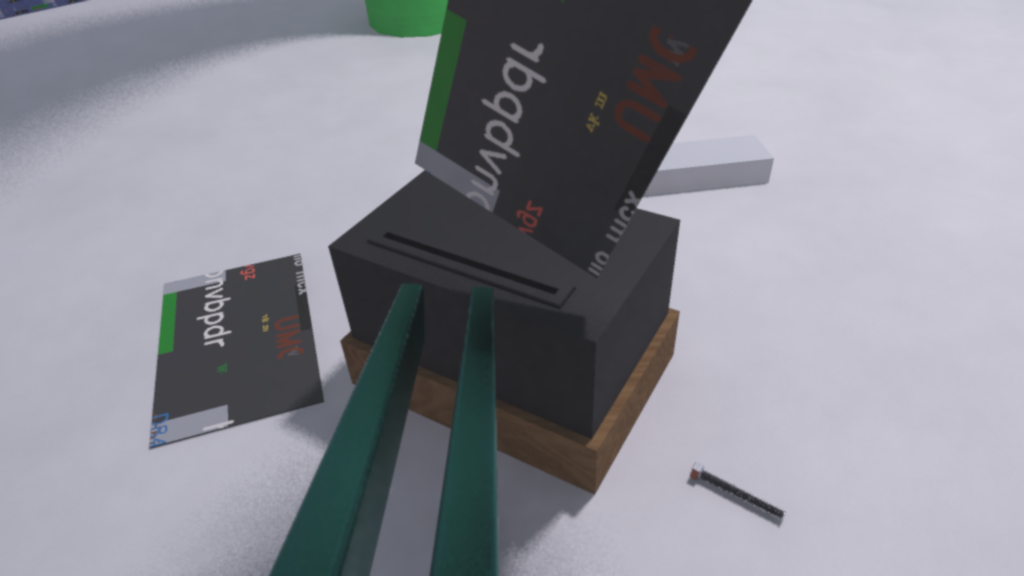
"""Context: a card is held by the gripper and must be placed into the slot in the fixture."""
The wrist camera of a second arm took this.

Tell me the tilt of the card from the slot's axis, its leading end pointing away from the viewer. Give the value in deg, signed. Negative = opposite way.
12
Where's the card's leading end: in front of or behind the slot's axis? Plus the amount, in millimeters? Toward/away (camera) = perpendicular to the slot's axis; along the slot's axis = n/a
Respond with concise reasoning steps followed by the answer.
Leading end at (504, 219), slot at (465, 261)
Gap along the axis ≈ 17.9 mm
Pushed straight in, it lands at (507, 275)
Its miss has a component of 18.2 px toward the viewer
Scale that way ≈ 2.32 px/mm
Offset = 18.2 / 2.32 = 7.8 mm
So: 7.8 mm in front
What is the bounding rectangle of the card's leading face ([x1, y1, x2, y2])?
[418, 165, 593, 275]
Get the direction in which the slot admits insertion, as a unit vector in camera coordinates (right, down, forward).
[0.05, 0.76, 0.64]
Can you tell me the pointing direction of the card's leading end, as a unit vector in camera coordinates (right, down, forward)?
[-0.26, 0.61, 0.75]
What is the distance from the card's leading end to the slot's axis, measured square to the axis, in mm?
13.4
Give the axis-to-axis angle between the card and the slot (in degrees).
21
